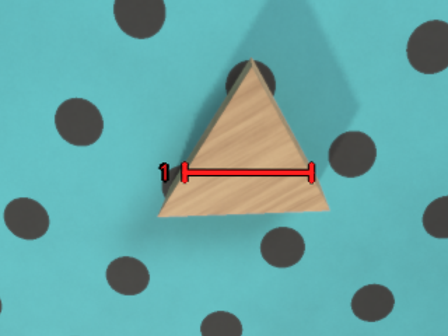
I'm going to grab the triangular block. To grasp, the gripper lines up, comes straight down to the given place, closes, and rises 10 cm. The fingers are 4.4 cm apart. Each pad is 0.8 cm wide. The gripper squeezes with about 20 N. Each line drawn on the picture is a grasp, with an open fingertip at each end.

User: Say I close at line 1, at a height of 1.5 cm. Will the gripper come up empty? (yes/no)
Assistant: yes
